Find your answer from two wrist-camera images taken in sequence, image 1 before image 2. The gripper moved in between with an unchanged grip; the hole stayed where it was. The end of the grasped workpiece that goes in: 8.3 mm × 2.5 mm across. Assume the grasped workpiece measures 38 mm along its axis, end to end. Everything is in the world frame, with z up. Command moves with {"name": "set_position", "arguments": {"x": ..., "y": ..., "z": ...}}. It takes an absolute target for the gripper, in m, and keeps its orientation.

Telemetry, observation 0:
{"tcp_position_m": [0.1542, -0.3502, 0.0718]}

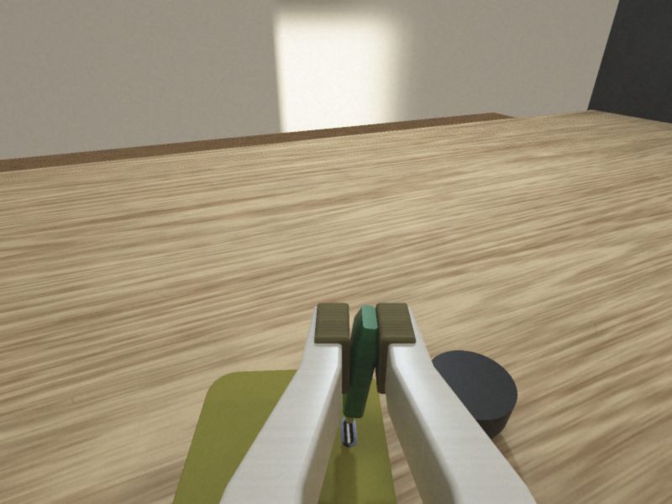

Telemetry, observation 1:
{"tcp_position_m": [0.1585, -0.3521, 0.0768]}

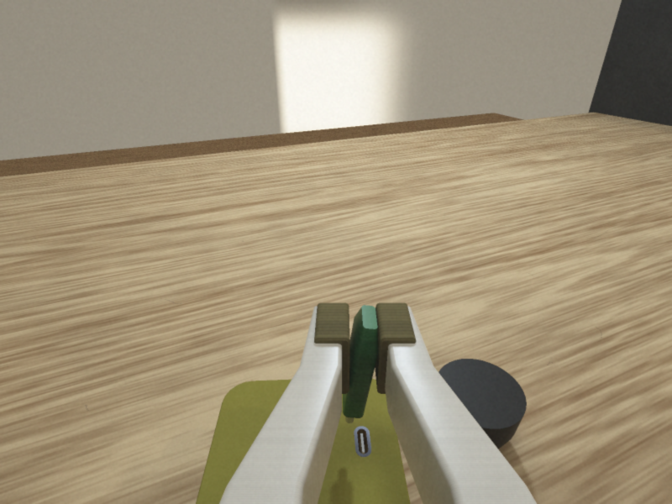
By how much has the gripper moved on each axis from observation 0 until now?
[0.0043, -0.0019, 0.0050]
